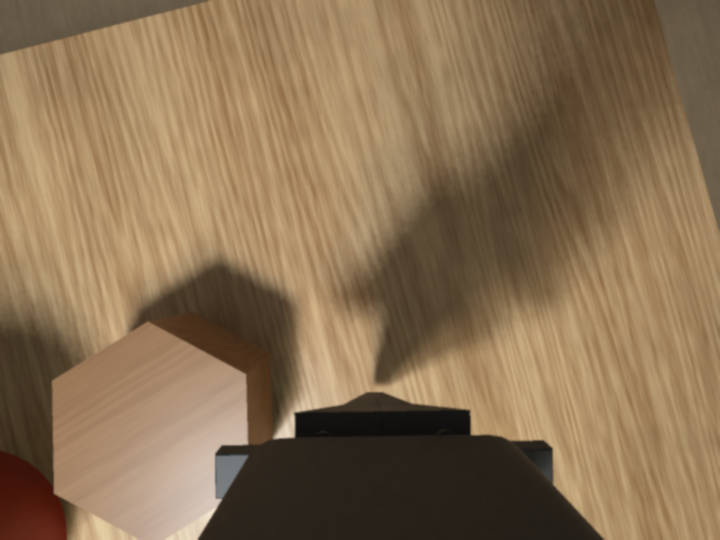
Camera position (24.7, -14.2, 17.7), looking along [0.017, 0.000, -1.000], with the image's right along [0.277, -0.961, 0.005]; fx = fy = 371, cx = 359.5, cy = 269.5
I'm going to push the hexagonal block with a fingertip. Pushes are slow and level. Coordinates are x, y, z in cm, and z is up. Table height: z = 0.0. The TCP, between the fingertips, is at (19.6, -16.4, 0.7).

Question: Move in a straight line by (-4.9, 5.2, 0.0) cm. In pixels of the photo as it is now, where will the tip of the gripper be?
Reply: (234, 468)

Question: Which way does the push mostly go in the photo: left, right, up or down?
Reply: left

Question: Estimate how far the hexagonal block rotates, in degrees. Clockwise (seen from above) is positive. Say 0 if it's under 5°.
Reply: 29
